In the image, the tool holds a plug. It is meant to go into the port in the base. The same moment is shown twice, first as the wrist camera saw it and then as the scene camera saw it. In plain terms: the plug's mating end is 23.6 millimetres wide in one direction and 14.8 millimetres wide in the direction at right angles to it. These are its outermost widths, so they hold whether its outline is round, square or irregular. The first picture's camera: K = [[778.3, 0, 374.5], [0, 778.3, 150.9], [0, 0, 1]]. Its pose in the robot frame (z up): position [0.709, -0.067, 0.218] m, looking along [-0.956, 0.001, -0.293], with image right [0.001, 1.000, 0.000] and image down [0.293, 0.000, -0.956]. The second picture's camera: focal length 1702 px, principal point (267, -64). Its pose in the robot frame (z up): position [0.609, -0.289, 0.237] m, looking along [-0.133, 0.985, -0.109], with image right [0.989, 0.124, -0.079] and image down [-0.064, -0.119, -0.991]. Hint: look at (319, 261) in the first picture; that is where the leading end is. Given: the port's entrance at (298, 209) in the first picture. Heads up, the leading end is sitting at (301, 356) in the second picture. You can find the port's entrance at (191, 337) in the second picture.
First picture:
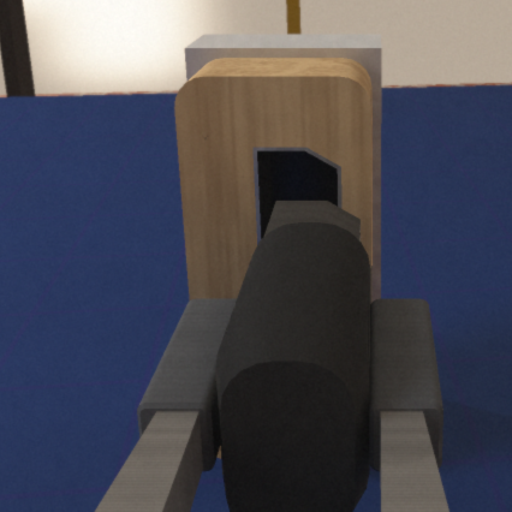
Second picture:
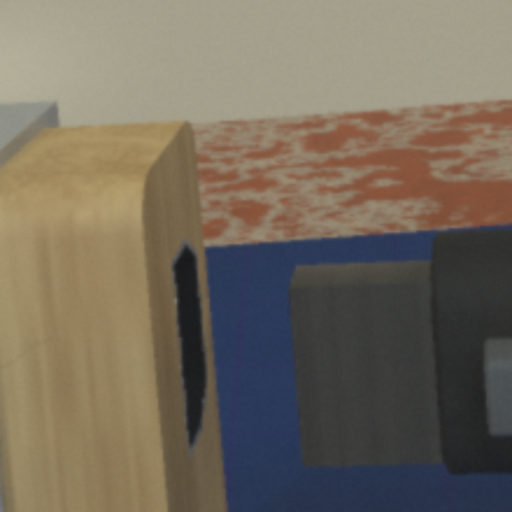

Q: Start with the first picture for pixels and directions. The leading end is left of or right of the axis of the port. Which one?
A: Right

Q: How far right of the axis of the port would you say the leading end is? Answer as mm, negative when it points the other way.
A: 6

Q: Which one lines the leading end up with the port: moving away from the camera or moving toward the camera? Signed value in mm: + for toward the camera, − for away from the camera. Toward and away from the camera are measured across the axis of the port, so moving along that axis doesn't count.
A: 4

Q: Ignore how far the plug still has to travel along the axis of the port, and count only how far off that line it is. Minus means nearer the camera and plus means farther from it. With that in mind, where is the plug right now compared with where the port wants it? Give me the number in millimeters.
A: +4 mm
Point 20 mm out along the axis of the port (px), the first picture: (288, 252)
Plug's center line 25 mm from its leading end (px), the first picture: (308, 332)
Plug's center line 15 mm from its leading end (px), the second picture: (416, 352)
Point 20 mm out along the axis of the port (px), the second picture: (346, 332)
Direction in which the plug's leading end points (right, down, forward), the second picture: [-0.99, 0.06, 0.13]
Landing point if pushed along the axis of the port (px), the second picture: (200, 359)
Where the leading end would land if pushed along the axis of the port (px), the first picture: (324, 232)

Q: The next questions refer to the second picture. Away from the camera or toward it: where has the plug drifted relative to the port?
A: Away from it

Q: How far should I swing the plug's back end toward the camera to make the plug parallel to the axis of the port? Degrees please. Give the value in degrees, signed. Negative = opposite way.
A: 0
